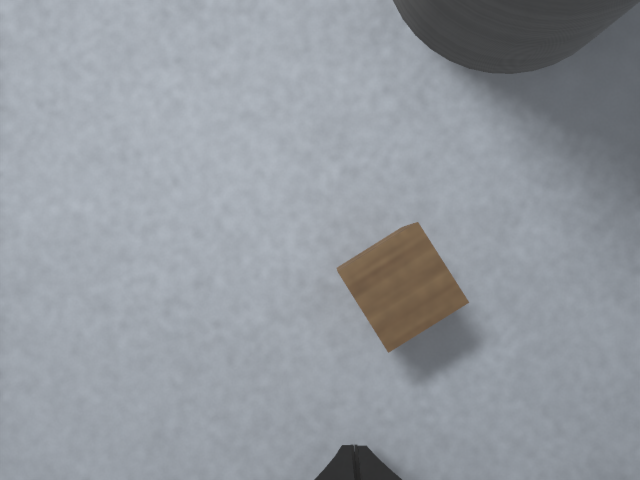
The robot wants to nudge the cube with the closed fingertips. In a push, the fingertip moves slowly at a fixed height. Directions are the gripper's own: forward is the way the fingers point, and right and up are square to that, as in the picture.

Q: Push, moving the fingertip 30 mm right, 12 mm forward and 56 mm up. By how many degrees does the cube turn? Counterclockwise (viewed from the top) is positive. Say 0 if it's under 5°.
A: 36

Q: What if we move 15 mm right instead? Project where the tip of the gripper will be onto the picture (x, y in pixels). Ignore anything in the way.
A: (402, 459)
